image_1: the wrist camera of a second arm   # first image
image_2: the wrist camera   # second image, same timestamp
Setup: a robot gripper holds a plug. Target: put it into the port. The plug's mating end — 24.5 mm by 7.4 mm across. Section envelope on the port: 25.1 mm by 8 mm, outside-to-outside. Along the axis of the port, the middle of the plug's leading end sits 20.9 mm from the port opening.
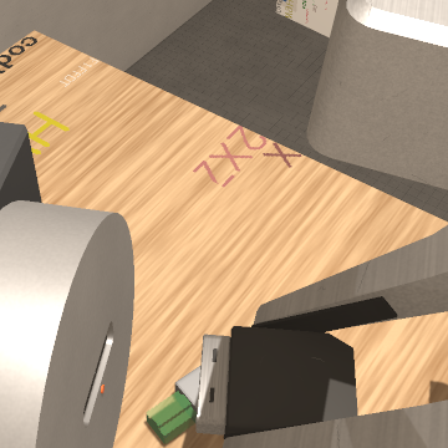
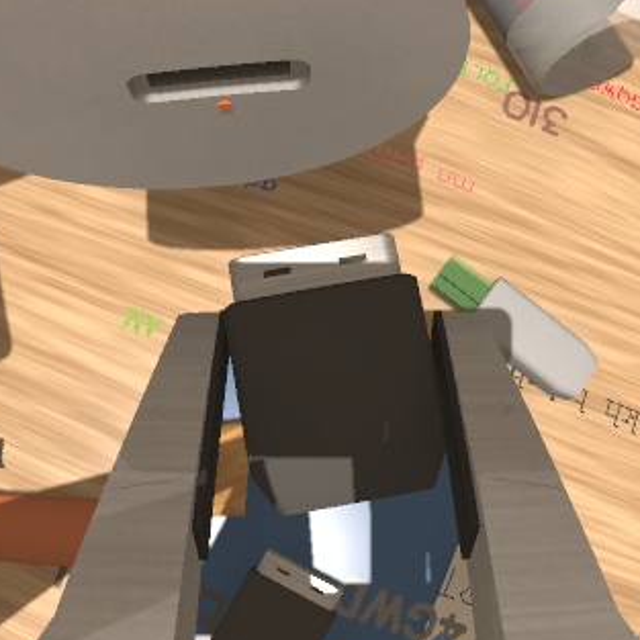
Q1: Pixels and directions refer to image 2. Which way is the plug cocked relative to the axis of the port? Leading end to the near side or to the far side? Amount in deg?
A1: 1° to the near side

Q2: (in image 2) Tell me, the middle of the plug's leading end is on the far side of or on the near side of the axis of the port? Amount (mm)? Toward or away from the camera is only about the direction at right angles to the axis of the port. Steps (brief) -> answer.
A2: Image 2: leading end at [311, 251], port at [219, 81]
Image 1: leading end at [199, 381], port at [99, 372]
Let g be the gap along the axis, d the offset away from image 2's camera, and s the offset to the right in image 2
s ≈ 11.5 mm
In image 2 it looks 25.2 mm out along the axis: 0.86 g + 0.51 d - 0.03 s = 25.2
In image 1 it looks -1.8 mm across the axis (down is positive): 0.53 d - 0.85 s = -1.8
Solving: g = 20.8 mm, d = 15.0 mm
Answer: 15.0 mm to the far side

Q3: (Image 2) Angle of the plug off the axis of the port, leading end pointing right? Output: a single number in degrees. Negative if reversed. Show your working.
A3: Leading end at [311, 251]
30 mm back along its center line: [348, 454]
If it were straight, that would be at [327, 457]
The difference has a component of 21.6 px right
At about 7.09 px/mm, that's 21.6 / 7.09 = 3.0 mm
Its tail end leans asin(3.0 / 30) = 6° that way, so its leading end points left
Answer: -6

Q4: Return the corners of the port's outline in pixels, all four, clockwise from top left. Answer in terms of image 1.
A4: [111, 316], [114, 336], [85, 432], [82, 414]

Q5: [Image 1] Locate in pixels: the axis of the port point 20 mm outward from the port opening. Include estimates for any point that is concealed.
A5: [186, 387]

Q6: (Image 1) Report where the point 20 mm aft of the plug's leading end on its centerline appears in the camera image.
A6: [282, 388]

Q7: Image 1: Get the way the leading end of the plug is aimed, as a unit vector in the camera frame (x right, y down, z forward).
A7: [-0.99, -0.06, 0.09]

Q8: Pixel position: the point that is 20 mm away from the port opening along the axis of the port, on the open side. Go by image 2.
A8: [224, 215]

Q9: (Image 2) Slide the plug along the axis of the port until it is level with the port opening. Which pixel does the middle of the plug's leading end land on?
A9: [301, 125]

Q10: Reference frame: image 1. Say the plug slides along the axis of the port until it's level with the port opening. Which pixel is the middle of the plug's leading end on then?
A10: [116, 368]

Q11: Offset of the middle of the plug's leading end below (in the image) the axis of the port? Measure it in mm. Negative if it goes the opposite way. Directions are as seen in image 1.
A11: -1.7
